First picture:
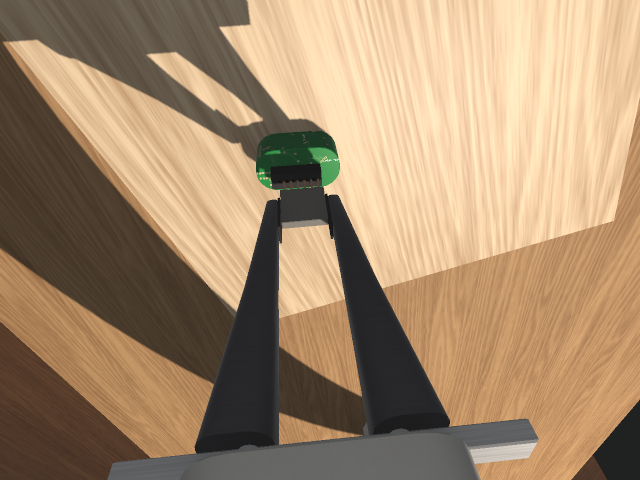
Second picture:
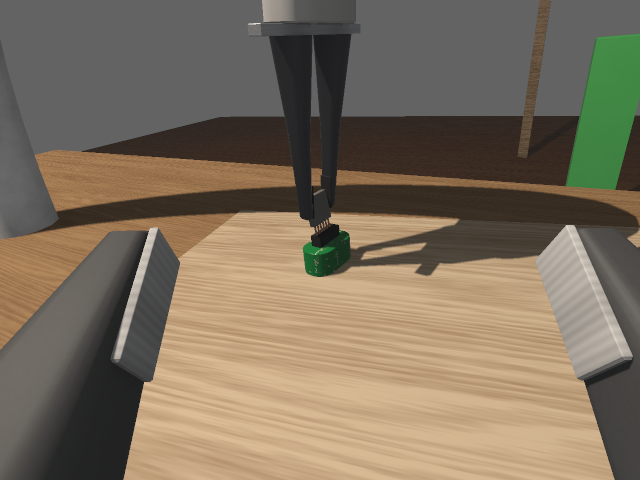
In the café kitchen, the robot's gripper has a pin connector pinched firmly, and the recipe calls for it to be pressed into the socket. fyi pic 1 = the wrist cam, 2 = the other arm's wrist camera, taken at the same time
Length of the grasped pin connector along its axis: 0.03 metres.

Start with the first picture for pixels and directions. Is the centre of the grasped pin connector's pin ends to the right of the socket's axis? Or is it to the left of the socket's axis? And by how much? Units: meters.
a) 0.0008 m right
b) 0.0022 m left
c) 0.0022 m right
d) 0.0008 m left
c
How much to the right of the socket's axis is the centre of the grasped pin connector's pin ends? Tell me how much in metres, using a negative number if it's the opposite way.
+0.0022
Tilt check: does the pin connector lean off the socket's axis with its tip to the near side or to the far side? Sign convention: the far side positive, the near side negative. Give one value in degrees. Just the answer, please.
-9.6
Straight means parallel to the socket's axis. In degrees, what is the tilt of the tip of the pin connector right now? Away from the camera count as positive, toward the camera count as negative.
-9.6°
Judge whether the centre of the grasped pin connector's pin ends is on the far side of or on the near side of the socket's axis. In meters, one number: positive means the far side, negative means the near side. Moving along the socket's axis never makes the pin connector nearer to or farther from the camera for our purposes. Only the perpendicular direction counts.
+0.0002
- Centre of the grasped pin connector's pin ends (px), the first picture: (301, 181)
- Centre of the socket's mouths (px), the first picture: (296, 180)
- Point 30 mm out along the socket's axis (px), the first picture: (299, 215)
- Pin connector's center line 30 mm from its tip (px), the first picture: (305, 223)
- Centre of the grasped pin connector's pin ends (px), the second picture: (323, 231)
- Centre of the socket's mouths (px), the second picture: (325, 230)
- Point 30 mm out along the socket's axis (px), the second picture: (322, 193)
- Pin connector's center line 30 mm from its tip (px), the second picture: (314, 194)
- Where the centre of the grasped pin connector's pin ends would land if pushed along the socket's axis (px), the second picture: (323, 231)
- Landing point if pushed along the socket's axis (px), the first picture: (301, 180)
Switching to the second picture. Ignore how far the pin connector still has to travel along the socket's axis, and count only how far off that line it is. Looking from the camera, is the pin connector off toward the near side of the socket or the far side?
Near side
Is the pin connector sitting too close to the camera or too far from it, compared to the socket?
Too close
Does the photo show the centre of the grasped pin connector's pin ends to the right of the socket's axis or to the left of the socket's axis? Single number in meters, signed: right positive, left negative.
-0.0015
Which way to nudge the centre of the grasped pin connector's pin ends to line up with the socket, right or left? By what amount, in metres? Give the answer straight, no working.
Right, 0.0015 m
